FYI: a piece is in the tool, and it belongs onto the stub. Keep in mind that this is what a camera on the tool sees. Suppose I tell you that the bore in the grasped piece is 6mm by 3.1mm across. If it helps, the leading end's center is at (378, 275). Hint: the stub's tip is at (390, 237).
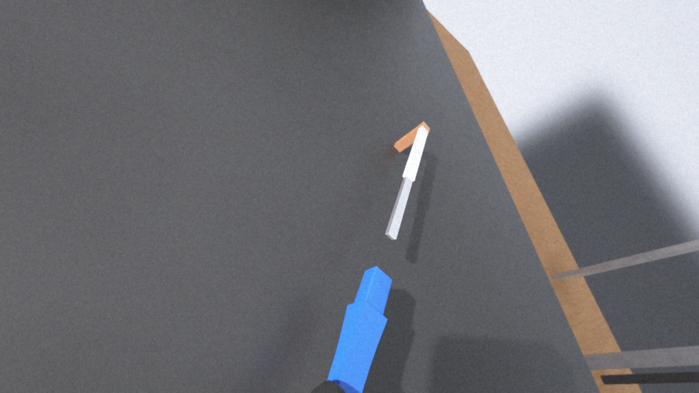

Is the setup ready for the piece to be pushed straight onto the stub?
Yes. It's lined up and straight, so slide it straight on.
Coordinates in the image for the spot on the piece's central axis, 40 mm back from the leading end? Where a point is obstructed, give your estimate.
(351, 363)
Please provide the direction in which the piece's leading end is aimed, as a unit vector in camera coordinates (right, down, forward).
[0.32, -0.60, 0.73]
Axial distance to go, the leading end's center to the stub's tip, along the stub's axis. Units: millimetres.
25 mm
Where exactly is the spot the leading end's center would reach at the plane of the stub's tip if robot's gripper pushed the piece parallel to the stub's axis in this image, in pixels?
(390, 237)
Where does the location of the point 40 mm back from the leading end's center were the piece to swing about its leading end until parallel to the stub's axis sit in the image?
(351, 363)
